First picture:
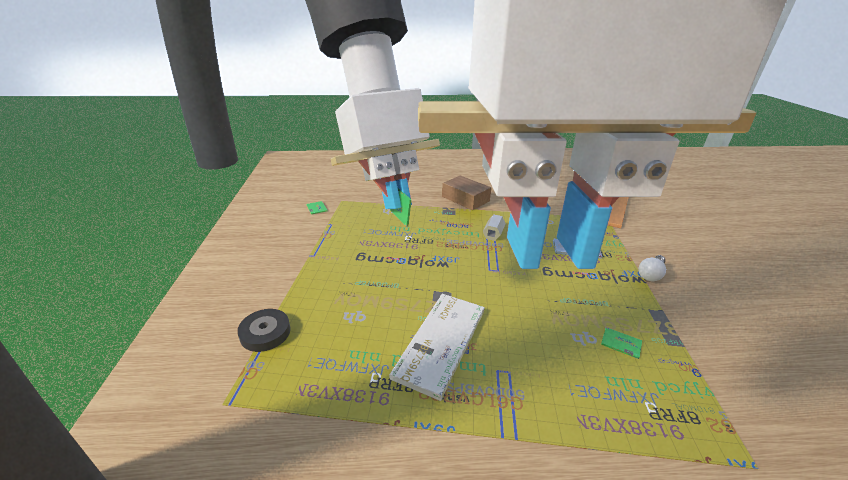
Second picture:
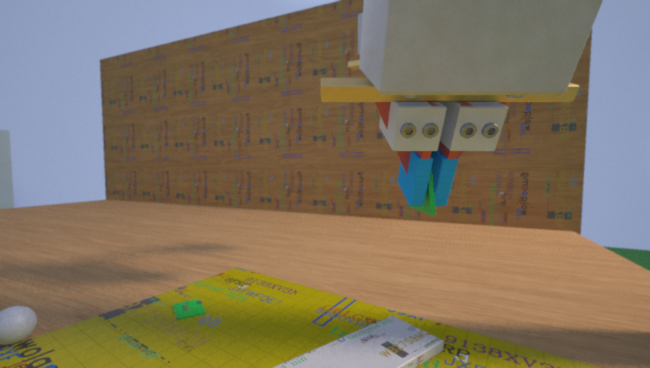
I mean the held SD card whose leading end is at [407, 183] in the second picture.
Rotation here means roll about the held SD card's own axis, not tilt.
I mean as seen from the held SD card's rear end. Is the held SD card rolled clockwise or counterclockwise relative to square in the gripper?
Counterclockwise
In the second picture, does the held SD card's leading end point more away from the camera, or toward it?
Away
